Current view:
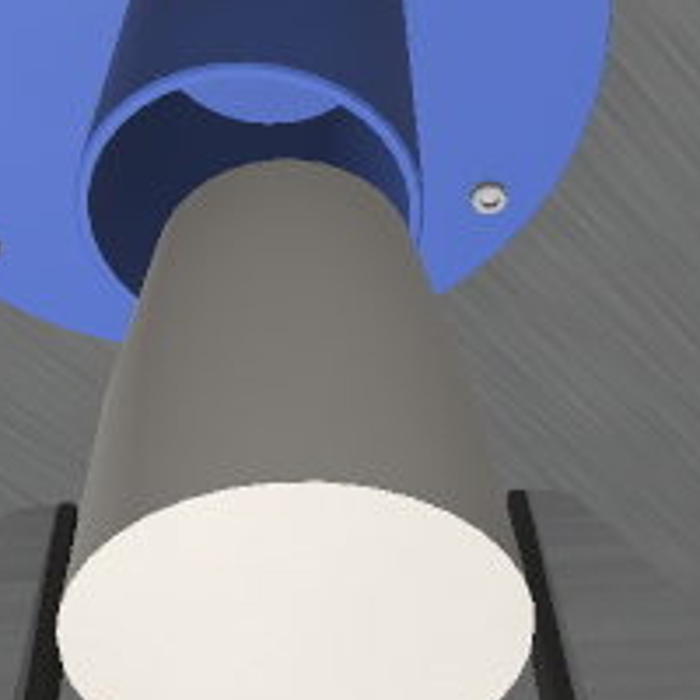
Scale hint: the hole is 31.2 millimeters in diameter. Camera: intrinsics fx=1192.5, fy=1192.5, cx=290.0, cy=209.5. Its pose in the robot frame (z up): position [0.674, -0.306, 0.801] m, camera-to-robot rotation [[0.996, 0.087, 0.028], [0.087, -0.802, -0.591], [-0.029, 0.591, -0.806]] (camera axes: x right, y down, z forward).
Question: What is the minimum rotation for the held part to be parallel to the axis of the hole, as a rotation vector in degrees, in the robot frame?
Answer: [1, -3, 0]
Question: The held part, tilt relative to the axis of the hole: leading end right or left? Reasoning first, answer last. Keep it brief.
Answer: Leading end at (285, 268)
30 mm back along its center line: (292, 508)
If it were straight, that would be at (272, 512)
The difference has a component of 19.1 px right
At about 12.92 px/mm, that's 19.1 / 12.92 = 1.5 mm
Its back end leans asin(1.5 / 30) = 3° that way, so its leading end points left
Answer: left
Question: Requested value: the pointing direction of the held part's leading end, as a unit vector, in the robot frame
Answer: [-0.05, -0.02, -1.00]
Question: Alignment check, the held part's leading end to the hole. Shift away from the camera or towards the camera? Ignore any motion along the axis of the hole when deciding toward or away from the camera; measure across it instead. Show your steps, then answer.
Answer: Leading end at (285, 268), hole at (248, 218)
Gap along the axis ≈ 1.7 mm
Pushed straight in, it lands at (286, 257)
Its miss has a component of 36.2 px away from the camera
Scale that way ≈ 8.09 px/mm
Offset = 36.2 / 8.09 = 4.5 mm
Answer: towards
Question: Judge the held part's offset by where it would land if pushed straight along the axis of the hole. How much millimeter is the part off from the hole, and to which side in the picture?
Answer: 3.9 mm to the right
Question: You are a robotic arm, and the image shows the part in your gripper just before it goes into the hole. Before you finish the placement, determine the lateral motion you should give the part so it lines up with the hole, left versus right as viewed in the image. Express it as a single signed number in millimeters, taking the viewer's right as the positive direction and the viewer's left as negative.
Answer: -3.9 mm
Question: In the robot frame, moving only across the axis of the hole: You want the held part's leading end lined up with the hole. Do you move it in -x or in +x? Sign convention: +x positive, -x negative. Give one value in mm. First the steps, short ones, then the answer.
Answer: Move right ≈ -3.9 mm, along [1.00, 0.02, 0.00]
Move away from the camera ≈ -4.5 mm, along [0.02, -1.00, 0.00]
x: -3.9 × 1.0 + -4.5 × 0.02 = -4.0 mm
Answer: -4.0
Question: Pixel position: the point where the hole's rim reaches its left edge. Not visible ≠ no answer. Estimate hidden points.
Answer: (87, 206)
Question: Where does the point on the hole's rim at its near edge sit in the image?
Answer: (257, 78)
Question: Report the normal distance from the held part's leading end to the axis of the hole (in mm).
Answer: 5.9
